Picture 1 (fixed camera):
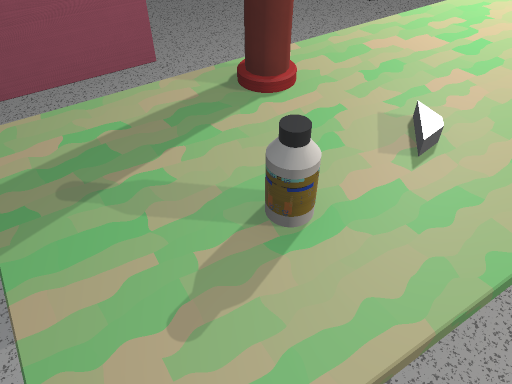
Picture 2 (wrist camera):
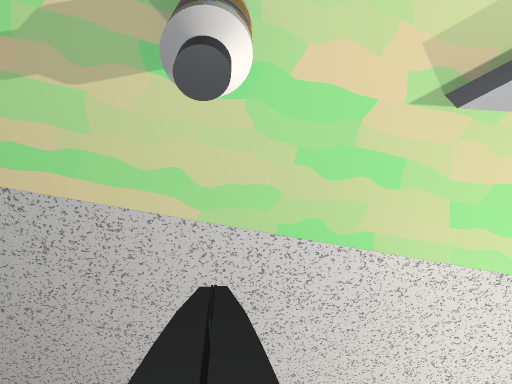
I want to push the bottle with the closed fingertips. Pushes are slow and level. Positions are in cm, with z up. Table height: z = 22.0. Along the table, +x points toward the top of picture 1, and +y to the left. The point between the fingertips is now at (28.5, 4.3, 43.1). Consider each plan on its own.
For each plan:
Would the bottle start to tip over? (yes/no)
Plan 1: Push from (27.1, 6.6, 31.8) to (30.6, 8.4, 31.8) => yes
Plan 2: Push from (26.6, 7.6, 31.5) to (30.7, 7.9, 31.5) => yes
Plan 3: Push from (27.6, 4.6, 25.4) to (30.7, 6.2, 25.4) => no
